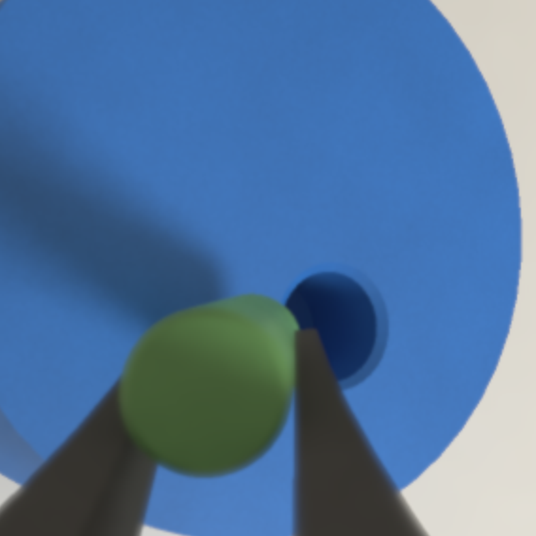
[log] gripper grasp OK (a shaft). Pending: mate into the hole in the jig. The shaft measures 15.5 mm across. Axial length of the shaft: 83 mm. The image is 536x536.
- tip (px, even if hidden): (251, 342)
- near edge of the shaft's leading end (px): (207, 343)
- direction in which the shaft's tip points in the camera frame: [-0.09, 0.03, 1.00]
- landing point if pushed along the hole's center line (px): (224, 343)
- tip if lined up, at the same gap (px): (364, 324)
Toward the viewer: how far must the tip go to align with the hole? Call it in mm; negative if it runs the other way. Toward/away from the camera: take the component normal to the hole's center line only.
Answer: -21
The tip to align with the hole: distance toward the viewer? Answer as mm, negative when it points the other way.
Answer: -21
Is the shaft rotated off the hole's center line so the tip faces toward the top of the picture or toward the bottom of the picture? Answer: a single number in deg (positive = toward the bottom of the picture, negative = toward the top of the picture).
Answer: -3
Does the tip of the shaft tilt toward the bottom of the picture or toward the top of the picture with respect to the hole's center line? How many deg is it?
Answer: up, 3°
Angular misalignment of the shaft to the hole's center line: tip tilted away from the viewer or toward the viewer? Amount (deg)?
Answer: away, 29°
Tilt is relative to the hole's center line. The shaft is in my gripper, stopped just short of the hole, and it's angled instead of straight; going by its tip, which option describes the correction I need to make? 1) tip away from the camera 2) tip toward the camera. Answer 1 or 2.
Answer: 2
